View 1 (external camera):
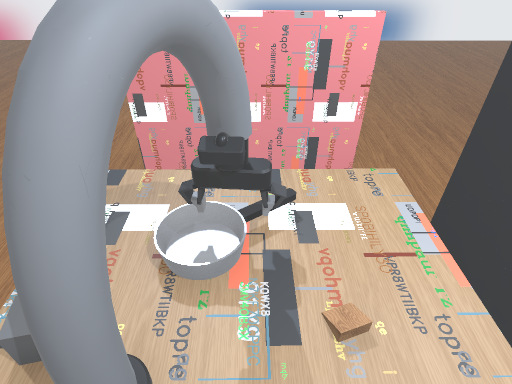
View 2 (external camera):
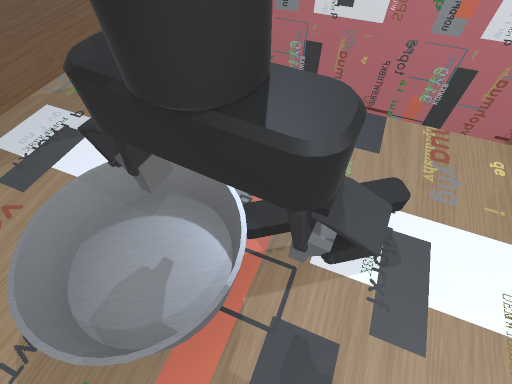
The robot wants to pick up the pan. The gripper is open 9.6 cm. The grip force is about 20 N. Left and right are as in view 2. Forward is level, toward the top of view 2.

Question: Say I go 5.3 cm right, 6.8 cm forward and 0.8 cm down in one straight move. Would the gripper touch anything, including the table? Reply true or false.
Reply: false
